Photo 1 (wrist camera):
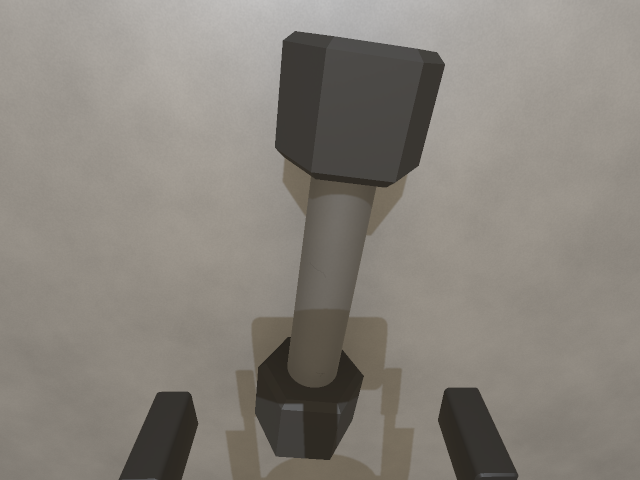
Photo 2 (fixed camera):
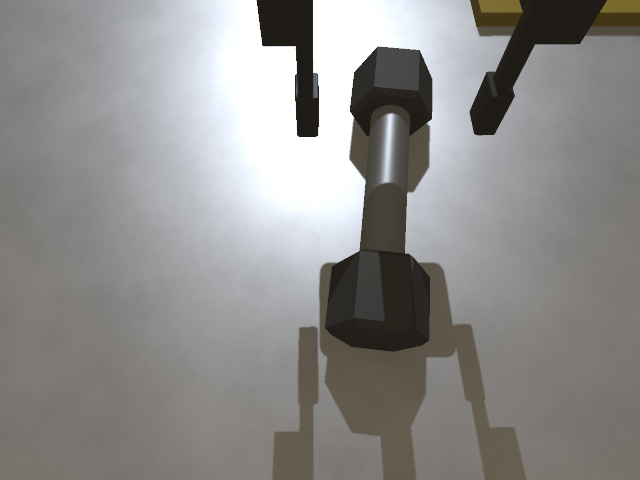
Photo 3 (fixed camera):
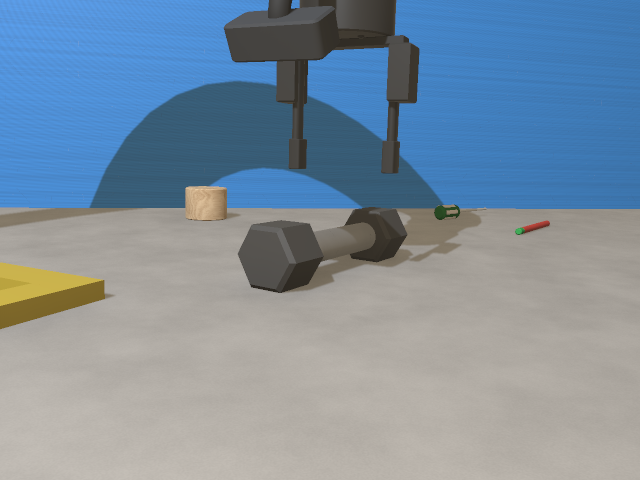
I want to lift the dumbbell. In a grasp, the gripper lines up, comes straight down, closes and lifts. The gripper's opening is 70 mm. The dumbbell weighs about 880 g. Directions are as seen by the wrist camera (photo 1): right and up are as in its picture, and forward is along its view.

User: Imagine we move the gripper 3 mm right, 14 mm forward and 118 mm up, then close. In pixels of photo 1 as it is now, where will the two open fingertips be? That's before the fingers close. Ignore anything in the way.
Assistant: (218, 20) and (436, 19)

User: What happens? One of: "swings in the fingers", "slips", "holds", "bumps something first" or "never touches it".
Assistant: slips

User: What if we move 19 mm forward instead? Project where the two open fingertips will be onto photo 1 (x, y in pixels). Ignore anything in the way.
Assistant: (214, 382) and (422, 379)

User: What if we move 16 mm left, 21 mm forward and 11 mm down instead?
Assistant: (170, 413) and (375, 410)

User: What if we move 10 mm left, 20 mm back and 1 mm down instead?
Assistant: (123, 449) and (423, 444)
